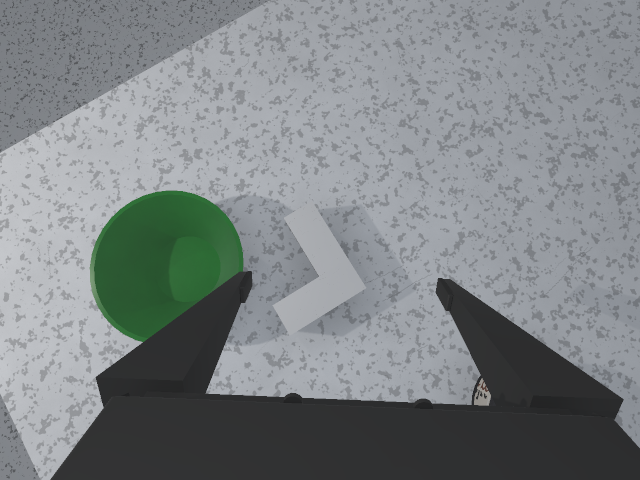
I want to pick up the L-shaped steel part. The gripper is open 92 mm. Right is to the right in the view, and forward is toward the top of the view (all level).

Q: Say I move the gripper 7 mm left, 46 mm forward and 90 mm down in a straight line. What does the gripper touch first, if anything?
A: Nothing
